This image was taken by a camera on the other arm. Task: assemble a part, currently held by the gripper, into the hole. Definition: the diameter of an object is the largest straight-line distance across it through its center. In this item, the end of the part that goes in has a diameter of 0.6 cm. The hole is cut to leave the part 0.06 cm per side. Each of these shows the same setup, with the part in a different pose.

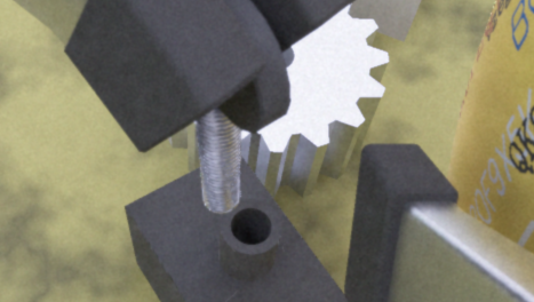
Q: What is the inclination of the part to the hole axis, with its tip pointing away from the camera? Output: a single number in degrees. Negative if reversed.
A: 2
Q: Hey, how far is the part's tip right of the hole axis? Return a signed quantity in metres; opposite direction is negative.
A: -0.005

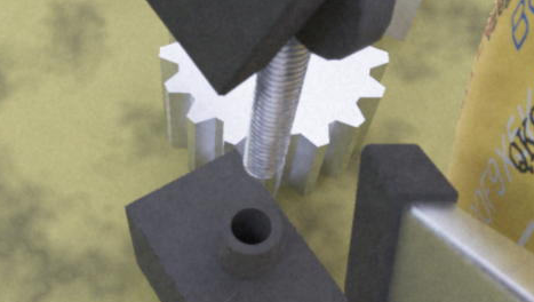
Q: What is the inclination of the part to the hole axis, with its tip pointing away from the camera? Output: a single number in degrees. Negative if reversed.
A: -1
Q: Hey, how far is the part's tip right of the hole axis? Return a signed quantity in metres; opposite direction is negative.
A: 0.000

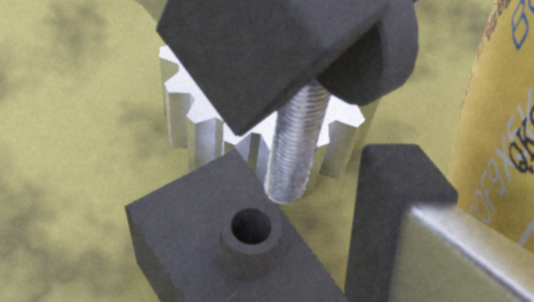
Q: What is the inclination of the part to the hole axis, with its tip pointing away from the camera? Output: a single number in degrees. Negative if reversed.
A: 0
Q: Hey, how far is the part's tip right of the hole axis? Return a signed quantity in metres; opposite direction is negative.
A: 0.004
